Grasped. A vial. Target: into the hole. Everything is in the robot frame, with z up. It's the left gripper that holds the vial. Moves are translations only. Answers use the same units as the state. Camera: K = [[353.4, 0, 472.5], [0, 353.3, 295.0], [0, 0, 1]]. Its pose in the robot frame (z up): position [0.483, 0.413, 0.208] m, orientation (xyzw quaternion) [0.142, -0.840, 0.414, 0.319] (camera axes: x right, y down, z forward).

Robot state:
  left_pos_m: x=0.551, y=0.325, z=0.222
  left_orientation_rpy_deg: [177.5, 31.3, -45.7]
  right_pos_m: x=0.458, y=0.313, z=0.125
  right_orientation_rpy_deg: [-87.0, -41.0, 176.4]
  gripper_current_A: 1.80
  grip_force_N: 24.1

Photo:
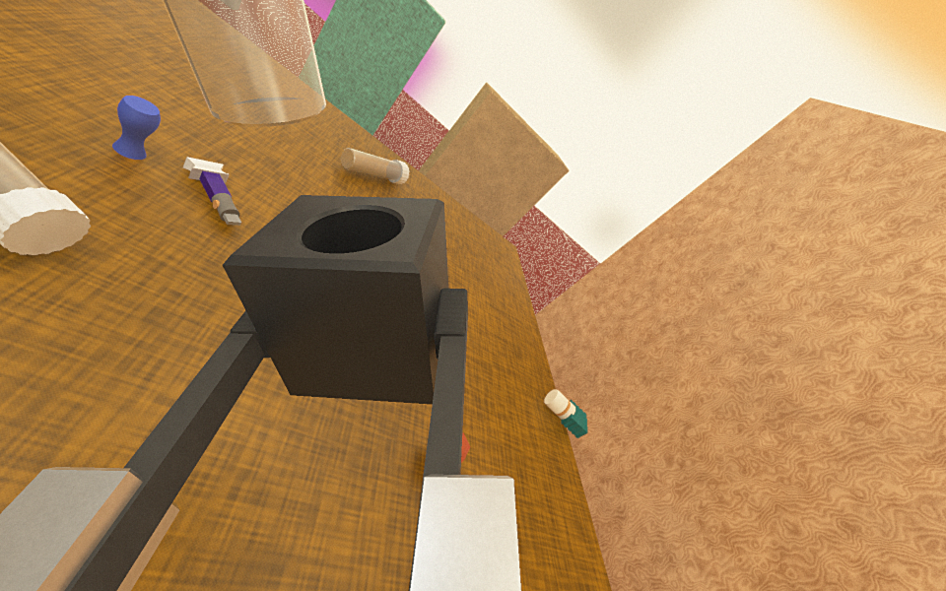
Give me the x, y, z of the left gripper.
x=0.551, y=0.325, z=0.222
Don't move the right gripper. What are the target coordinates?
x=0.458, y=0.313, z=0.125
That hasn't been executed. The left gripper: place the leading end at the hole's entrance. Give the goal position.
x=0.521, y=0.327, z=0.208
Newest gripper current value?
1.80 A
